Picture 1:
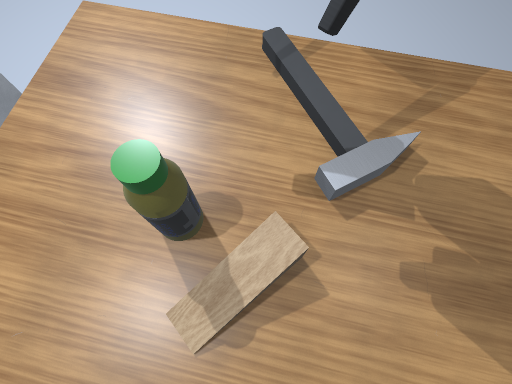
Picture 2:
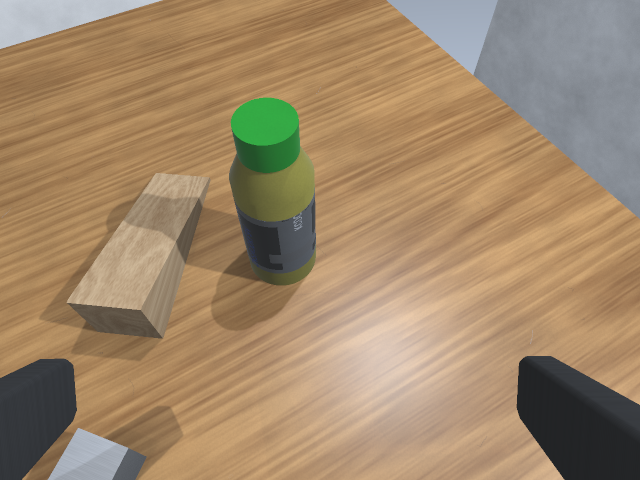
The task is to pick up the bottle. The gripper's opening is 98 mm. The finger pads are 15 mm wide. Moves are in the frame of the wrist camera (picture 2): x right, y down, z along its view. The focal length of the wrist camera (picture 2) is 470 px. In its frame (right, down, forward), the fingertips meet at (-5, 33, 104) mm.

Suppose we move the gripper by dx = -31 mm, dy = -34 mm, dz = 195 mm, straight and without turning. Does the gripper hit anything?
Yes.
